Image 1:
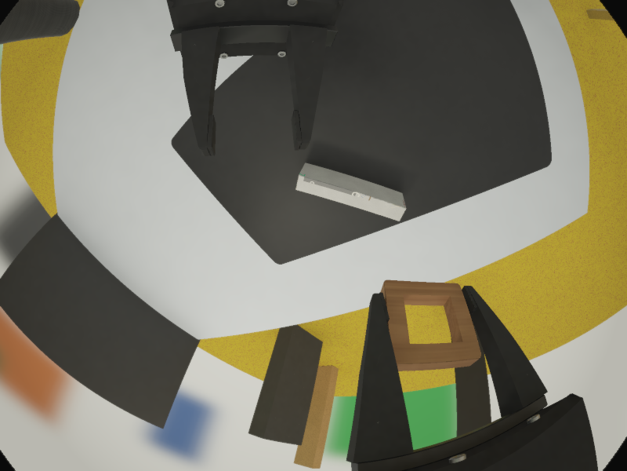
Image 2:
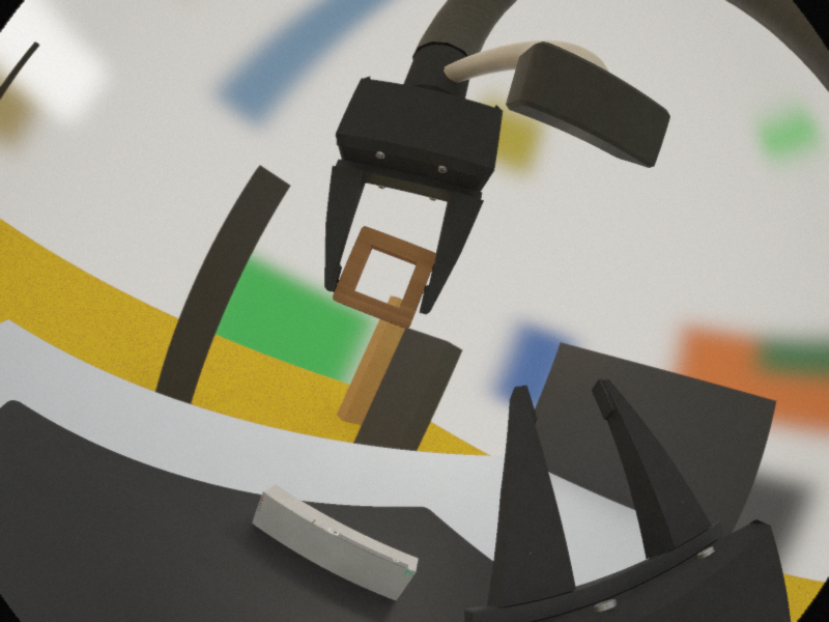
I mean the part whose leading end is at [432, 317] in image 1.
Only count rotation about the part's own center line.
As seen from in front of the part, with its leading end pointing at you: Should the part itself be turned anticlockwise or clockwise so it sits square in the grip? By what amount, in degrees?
8° anticlockwise
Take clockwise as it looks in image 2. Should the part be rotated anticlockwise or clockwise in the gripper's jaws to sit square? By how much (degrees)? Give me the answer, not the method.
8° anticlockwise
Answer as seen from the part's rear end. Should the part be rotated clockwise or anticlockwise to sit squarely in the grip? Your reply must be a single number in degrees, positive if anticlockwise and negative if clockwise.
-8
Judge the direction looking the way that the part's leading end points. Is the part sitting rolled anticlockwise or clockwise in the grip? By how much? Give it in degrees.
8° anticlockwise
